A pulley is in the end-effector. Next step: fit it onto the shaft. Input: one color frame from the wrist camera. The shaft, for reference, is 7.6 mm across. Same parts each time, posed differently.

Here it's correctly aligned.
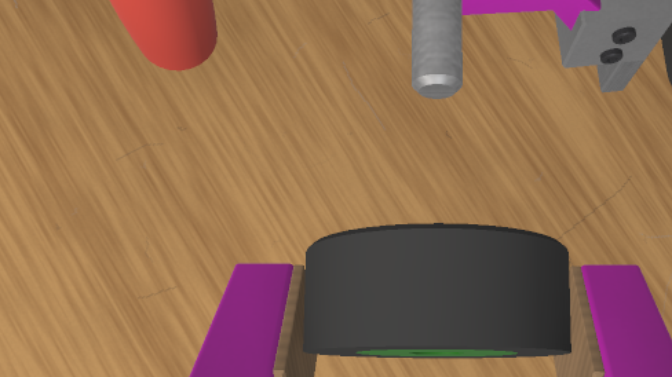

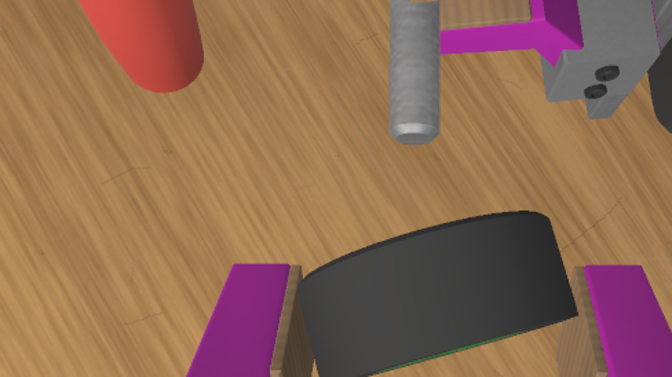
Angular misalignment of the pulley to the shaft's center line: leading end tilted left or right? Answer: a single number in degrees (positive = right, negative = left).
-16
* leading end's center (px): (422, 253)
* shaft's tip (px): (414, 139)

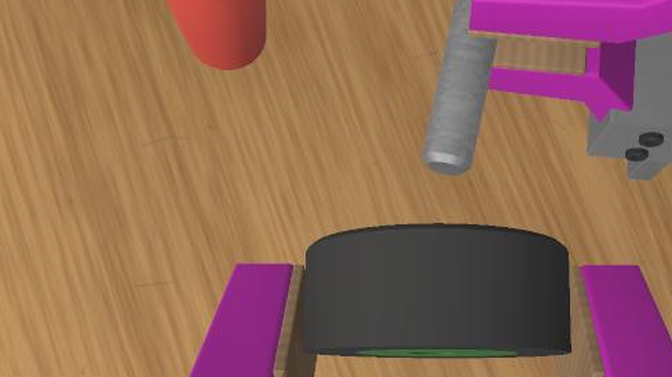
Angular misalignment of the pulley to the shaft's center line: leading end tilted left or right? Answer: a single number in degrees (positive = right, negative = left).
-12
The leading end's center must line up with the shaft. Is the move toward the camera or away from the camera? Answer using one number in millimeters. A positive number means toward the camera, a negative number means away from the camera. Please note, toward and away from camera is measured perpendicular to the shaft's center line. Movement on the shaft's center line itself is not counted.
-0.5
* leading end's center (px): (436, 251)
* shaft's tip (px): (444, 168)

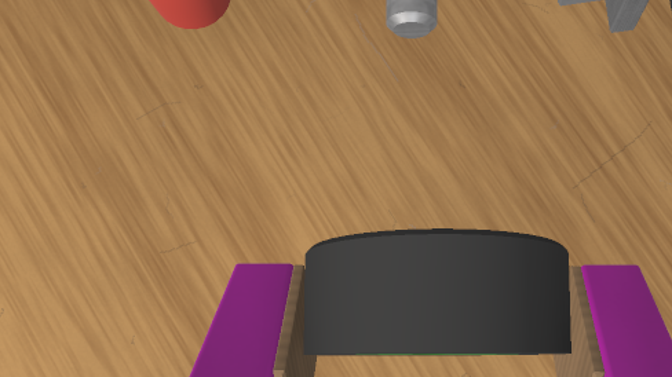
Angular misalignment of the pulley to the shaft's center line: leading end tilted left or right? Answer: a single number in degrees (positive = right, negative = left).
0
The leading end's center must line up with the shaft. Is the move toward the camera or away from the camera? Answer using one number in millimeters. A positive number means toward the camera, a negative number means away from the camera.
-0.4
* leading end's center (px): (436, 251)
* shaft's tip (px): (411, 30)

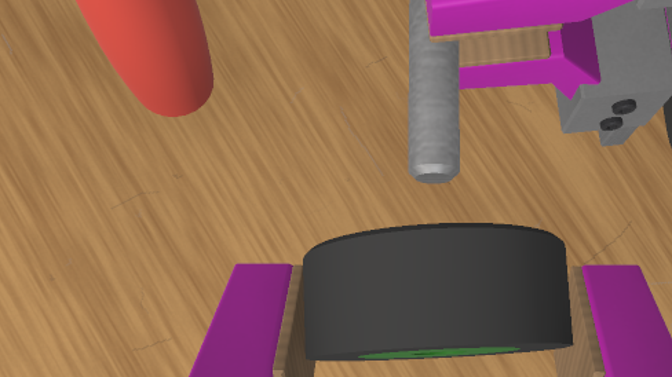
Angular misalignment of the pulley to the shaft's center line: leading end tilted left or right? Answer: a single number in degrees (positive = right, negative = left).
-3
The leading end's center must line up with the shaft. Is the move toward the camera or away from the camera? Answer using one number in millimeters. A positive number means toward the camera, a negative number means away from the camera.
+0.1
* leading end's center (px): (433, 251)
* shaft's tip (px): (433, 178)

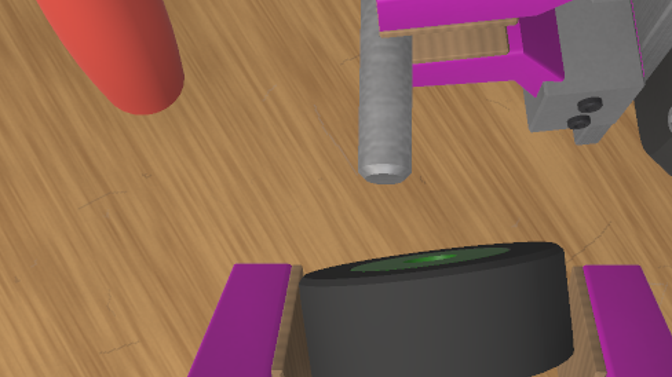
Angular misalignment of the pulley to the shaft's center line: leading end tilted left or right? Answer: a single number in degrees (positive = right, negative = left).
-8
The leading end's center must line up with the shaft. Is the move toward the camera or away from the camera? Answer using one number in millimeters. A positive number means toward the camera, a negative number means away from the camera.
+1.8
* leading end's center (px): (429, 258)
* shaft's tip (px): (384, 179)

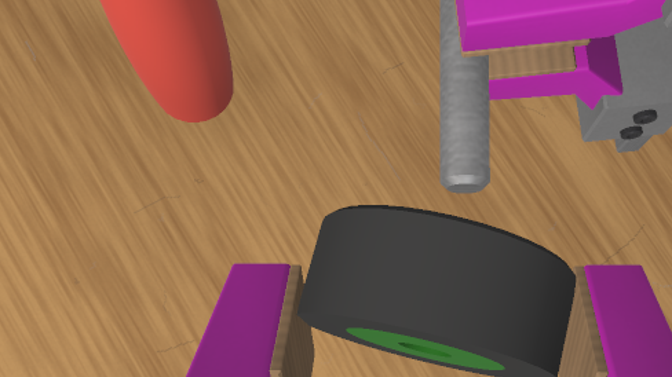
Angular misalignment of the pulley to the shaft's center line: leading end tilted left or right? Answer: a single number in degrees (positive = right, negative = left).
+13
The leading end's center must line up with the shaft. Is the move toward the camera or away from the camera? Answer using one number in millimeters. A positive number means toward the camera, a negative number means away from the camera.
-3.2
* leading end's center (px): (448, 251)
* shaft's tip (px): (464, 188)

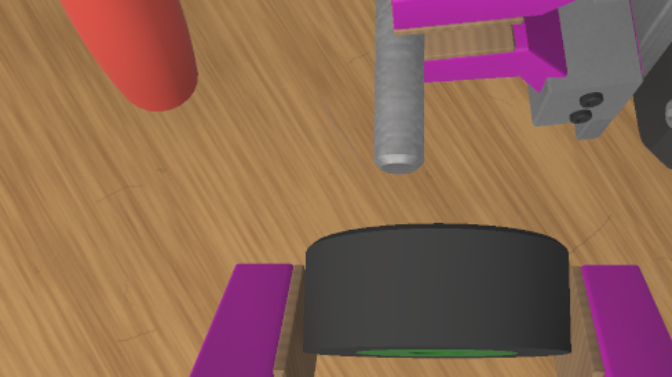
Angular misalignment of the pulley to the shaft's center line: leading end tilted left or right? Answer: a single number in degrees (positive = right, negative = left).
0
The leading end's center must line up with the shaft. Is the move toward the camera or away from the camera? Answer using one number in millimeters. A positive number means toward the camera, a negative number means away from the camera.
-2.2
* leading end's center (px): (436, 251)
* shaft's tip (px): (398, 168)
